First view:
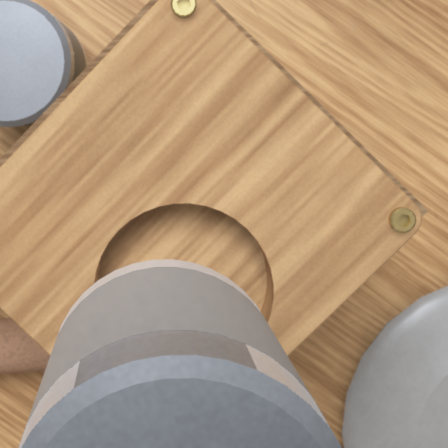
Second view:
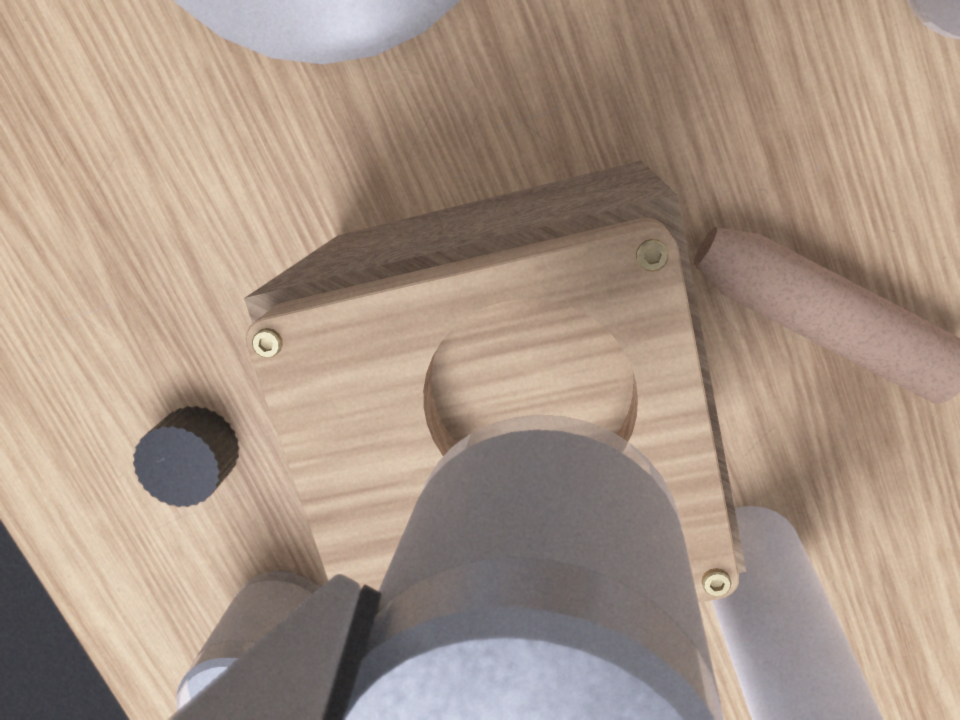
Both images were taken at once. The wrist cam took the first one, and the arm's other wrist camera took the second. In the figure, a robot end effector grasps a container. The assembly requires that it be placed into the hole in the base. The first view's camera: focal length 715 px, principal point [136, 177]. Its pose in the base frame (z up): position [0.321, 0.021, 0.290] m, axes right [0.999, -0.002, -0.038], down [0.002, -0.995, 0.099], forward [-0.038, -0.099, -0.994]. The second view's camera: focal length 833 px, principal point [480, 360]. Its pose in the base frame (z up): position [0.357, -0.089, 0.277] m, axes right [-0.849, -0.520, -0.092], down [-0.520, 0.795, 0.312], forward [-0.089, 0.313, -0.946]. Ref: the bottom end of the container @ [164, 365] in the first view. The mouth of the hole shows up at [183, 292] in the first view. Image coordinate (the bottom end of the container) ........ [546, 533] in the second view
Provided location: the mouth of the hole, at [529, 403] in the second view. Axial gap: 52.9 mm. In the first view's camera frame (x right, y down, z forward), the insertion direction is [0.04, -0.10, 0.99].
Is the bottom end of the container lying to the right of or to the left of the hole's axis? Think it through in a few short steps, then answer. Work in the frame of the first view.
Leading end at [164, 365], hole at [183, 292]
Gap along the axis ≈ 52.9 mm
Pushed straight in, it lands at [164, 294]
Its miss has a component of 19.3 px left
Scale that way ≈ 3.75 px/mm
Offset = 19.3 / 3.75 = 5.1 mm
Answer: left
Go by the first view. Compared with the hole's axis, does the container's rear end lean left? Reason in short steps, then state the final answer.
Leading end at [164, 365]
30 mm back along its center line: [171, 437]
If it were straight, that would be at [164, 437]
The difference has a component of 7.3 px right
At about 6.58 px/mm, that's 7.3 / 6.58 = 1.1 mm
Its rear end leans asin(1.1 / 30) = 2° that way, so its leading end points left
Answer: no
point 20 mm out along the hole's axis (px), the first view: [185, 313]
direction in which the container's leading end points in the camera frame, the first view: [0.00, -0.10, 1.00]
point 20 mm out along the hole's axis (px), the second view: [525, 439]
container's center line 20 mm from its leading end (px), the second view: [539, 602]
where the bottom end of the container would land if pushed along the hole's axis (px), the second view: [550, 412]
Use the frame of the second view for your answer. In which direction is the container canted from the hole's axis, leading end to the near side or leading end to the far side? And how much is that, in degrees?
1 degree to the far side
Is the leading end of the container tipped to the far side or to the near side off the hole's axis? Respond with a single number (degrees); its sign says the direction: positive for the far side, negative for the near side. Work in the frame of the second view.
1
